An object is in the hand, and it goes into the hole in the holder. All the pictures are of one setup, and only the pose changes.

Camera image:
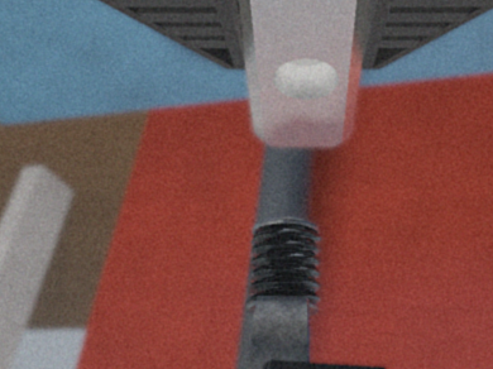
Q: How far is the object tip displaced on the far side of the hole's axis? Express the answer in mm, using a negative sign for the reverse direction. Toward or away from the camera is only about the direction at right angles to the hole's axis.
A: 2.6

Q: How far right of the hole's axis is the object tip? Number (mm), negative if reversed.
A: -2.8

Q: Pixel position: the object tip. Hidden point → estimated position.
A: (286, 228)

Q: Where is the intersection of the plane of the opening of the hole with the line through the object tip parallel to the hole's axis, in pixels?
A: (289, 89)

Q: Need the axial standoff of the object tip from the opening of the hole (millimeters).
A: 24.6 mm

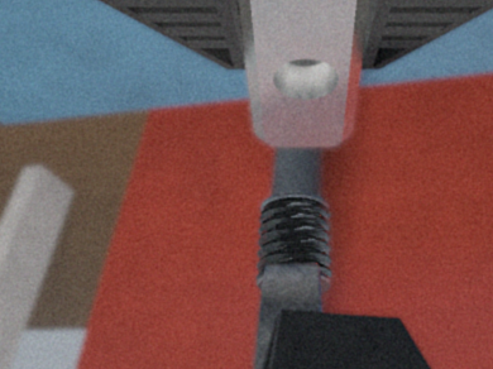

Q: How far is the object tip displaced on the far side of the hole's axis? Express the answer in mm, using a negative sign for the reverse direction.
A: -0.6

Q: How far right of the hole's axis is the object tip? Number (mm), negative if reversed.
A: -1.6

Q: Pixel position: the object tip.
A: (295, 206)

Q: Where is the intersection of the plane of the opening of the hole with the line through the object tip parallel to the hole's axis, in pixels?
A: (296, 78)

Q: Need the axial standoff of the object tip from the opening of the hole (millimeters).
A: 22.8 mm

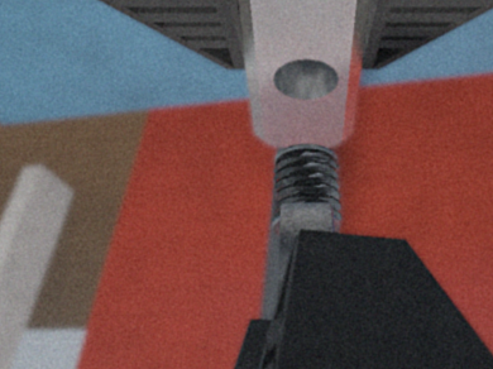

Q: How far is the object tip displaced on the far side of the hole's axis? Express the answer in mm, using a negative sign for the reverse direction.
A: 0.0

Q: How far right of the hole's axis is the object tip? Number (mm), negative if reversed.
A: 0.0

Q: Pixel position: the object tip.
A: (306, 159)

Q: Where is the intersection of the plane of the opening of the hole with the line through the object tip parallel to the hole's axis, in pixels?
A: (305, 80)

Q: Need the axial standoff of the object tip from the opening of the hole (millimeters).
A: 15.0 mm

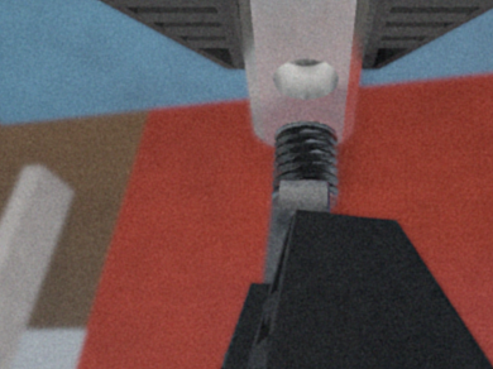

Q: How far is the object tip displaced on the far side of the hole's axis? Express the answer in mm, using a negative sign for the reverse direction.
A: 0.0

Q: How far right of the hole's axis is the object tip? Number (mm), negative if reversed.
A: 0.0

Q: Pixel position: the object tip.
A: (306, 134)

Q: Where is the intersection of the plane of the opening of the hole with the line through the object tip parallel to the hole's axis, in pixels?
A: (306, 80)

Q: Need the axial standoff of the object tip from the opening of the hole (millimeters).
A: 10.7 mm

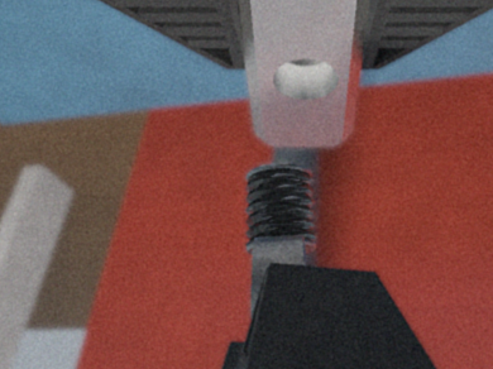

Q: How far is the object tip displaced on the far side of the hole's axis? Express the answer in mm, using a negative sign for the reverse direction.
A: -0.5

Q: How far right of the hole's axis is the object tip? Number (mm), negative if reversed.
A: -3.9

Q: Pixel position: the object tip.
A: (279, 173)

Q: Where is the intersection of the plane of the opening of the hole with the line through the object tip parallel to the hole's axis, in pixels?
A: (282, 78)

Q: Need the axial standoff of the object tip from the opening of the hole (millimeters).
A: 17.7 mm

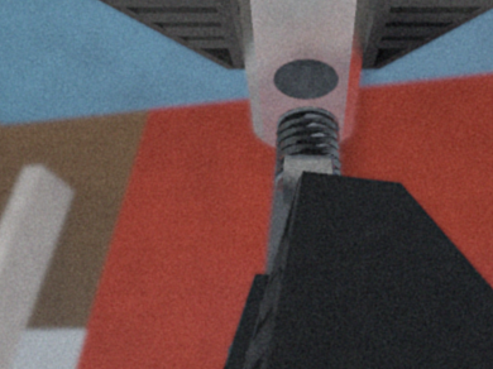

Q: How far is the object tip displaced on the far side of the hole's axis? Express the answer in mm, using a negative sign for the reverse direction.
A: 0.1

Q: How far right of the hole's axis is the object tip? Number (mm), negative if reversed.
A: 0.3

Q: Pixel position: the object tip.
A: (307, 123)

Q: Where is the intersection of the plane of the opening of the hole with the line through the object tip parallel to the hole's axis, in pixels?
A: (307, 80)

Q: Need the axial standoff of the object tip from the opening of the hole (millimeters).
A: 8.5 mm
